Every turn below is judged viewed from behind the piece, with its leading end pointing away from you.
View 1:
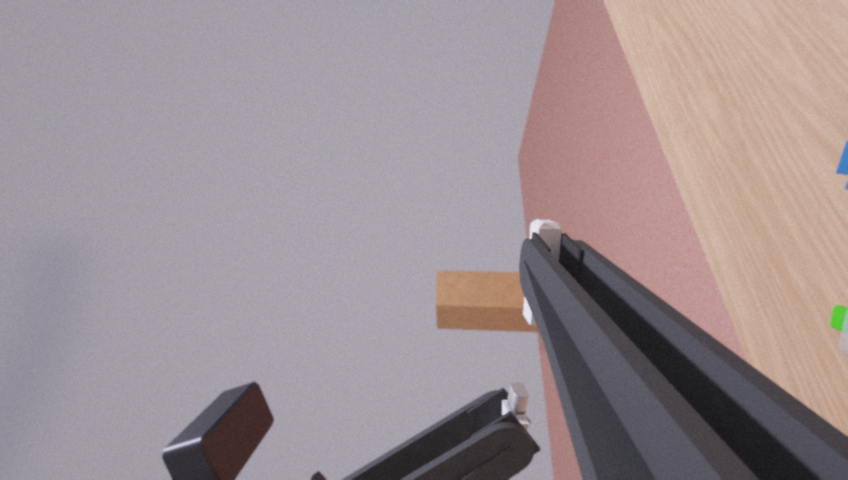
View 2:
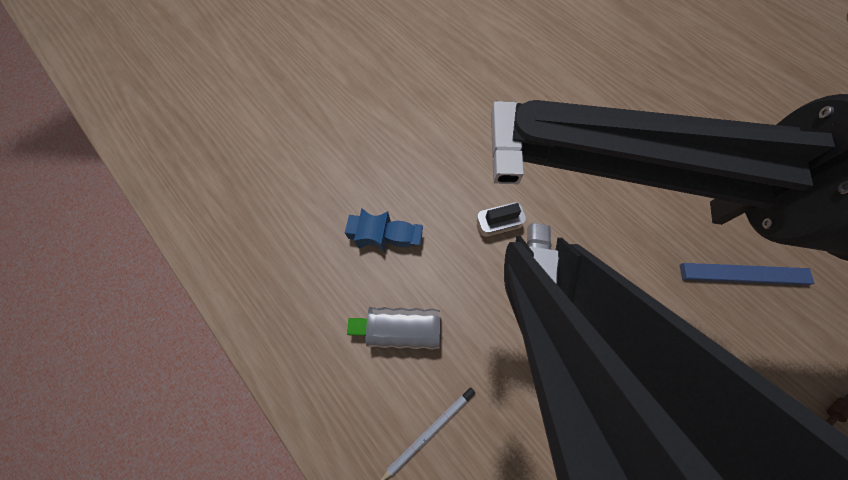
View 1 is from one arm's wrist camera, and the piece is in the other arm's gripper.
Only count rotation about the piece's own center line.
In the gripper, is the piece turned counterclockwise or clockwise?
Clockwise
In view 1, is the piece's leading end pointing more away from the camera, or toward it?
Toward
